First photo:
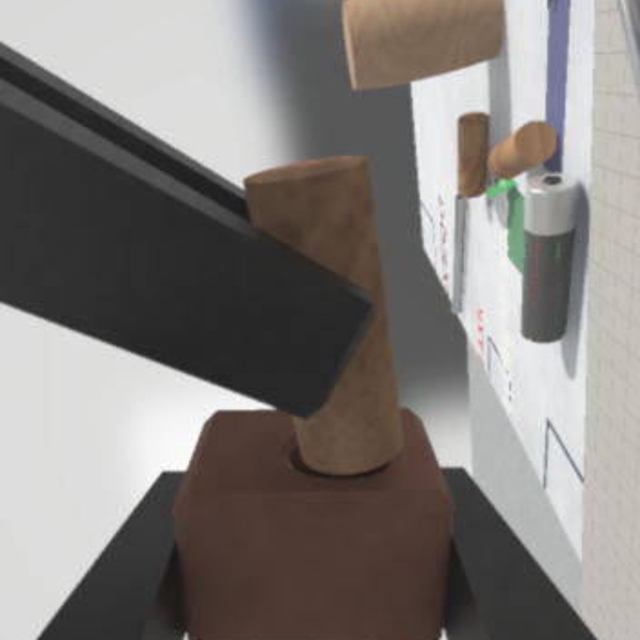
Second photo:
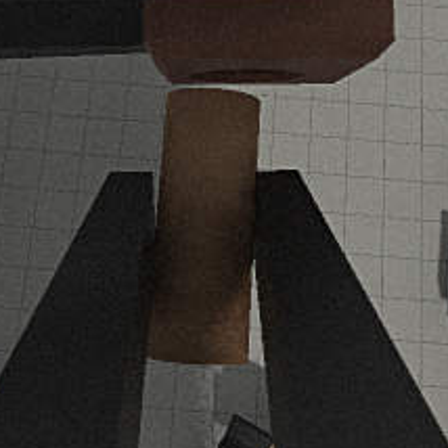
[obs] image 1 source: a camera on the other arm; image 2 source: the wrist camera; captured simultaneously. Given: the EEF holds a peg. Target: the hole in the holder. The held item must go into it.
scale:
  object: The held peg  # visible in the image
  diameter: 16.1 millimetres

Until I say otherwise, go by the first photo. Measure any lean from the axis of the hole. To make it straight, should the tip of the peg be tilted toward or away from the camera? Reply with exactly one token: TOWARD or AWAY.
TOWARD
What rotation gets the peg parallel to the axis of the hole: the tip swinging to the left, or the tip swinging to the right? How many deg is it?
9° left
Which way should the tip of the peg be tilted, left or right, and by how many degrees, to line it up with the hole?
Left, 9 degrees
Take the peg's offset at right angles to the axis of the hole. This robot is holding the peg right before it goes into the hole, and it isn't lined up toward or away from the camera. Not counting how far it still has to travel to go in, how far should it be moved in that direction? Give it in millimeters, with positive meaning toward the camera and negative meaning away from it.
-5.5 mm
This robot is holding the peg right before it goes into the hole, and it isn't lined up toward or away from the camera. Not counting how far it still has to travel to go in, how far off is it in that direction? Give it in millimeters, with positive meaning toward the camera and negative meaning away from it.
+5.5 mm
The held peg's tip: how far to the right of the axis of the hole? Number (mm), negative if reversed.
1.8
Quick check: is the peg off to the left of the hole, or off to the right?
It's off to the right.
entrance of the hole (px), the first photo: [340, 449]
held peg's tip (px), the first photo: [351, 444]
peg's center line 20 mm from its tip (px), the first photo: [331, 325]
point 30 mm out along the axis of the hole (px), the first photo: [341, 269]
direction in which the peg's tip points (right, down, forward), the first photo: [0.16, 0.89, 0.43]
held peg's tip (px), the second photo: [213, 99]
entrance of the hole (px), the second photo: [246, 76]
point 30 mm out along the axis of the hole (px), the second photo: [248, 257]
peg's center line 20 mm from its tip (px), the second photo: [205, 218]
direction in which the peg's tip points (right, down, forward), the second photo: [0.06, -0.96, 0.27]
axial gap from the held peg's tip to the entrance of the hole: 3.8 mm
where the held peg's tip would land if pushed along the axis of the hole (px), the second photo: [213, 77]
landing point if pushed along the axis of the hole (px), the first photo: [351, 466]
